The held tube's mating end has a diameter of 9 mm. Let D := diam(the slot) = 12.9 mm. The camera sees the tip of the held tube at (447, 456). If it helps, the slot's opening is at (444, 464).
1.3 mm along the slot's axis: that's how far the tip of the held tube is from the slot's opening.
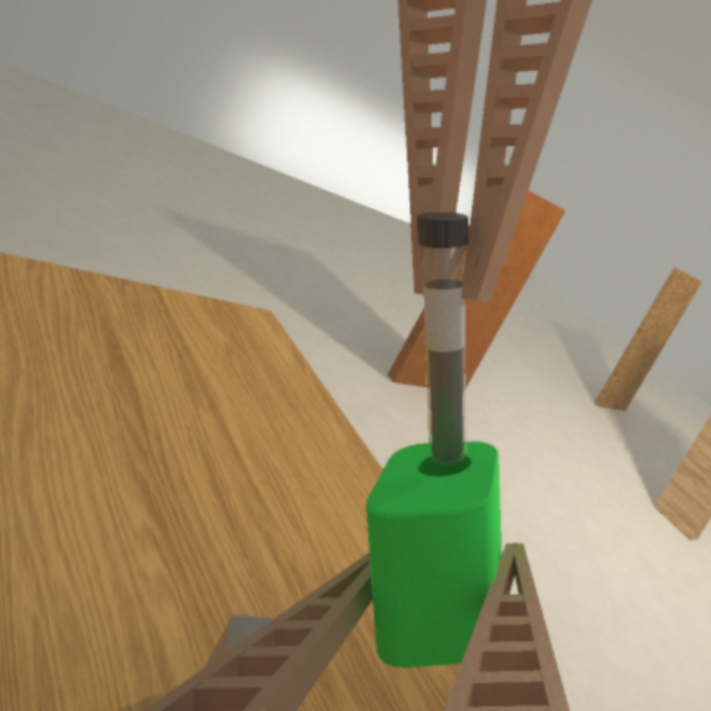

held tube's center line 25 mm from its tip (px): (445, 363)
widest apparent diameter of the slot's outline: 54 px
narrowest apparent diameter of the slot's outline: 23 px
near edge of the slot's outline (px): (445, 476)
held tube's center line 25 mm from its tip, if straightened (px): (443, 359)
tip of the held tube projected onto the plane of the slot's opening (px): (448, 461)
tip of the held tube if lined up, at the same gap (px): (444, 459)
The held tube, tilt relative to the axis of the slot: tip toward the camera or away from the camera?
away
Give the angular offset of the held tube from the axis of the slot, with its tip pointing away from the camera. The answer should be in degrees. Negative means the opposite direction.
6.4
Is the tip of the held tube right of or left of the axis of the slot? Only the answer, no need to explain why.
right
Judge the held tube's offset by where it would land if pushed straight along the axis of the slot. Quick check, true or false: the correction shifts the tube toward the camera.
True
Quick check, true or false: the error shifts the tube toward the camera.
False
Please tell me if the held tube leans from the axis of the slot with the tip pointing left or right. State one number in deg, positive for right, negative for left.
-1.2
